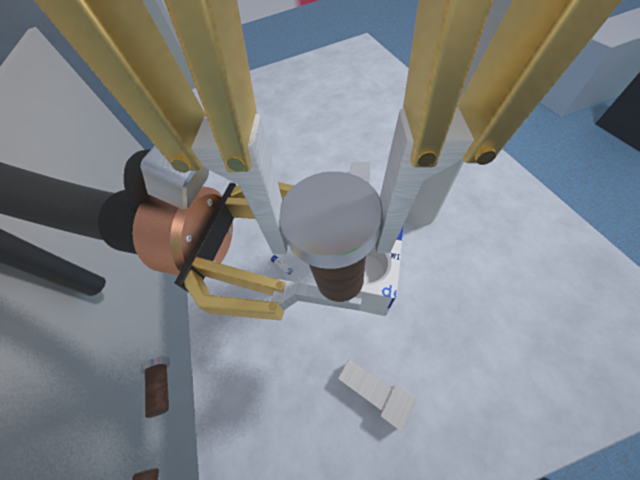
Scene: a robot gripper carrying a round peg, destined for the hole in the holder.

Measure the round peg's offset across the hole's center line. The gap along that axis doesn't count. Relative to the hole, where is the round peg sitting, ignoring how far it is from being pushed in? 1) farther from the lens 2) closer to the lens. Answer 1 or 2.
2

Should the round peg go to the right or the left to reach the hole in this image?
The right

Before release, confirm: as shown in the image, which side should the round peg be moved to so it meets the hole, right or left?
Right

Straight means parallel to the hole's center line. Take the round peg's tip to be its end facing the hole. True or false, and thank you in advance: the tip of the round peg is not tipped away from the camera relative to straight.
False

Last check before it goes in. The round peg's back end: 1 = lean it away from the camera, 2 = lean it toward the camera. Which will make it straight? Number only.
1
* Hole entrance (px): (365, 260)
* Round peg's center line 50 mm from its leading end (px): (334, 242)
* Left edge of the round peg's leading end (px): (319, 277)
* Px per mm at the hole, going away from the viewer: 1.3
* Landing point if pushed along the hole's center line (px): (340, 280)
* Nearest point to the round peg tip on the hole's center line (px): (365, 259)
